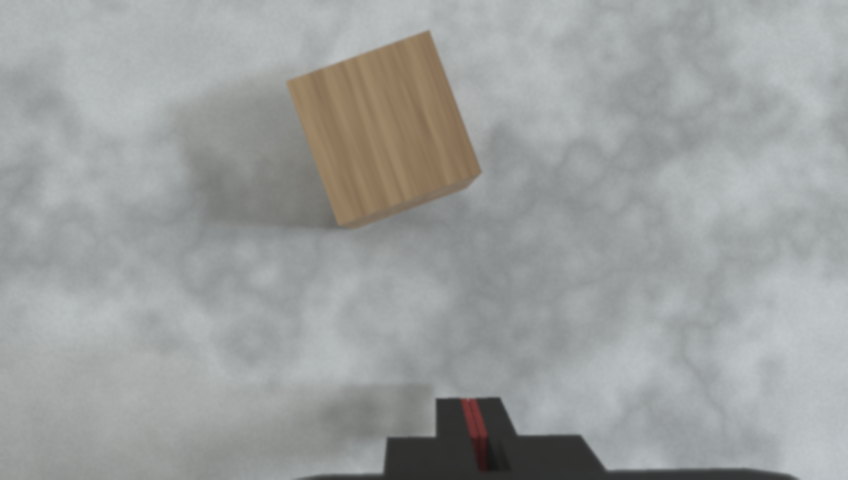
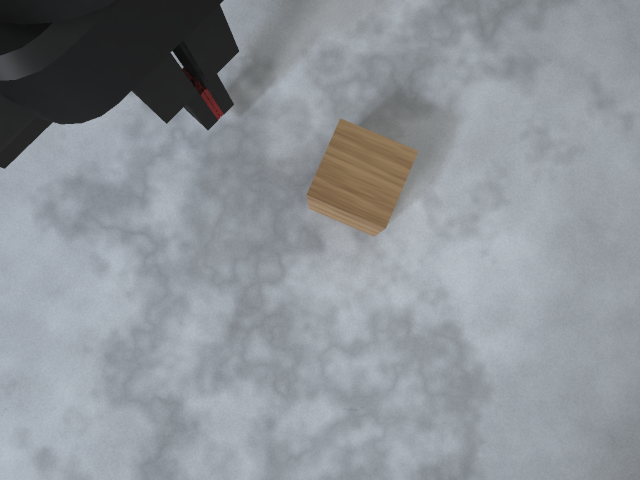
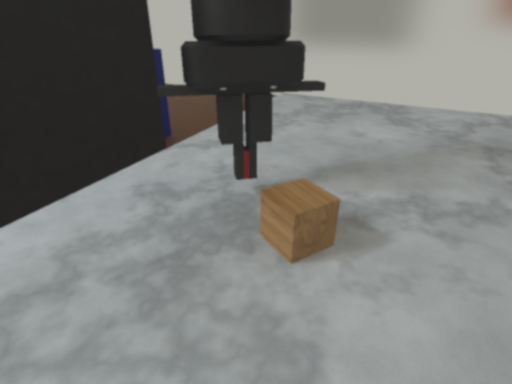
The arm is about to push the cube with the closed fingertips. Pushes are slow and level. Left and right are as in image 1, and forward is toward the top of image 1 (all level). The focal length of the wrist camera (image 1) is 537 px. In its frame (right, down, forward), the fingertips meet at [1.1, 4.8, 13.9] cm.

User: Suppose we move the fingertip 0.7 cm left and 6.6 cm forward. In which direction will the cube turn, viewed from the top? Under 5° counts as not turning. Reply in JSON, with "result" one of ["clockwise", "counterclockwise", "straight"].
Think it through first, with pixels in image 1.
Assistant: The push goes from [467, 423] to [441, 170].
In image 1, it goes mostly up.
The center of mass is at [387, 141].
The push's line passes right of the center of mass.
Pushing up, right of the center of mass, turns it counterclockwise.
Answer: {"result": "counterclockwise"}

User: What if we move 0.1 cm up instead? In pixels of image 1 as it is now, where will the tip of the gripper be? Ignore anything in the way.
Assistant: [468, 425]
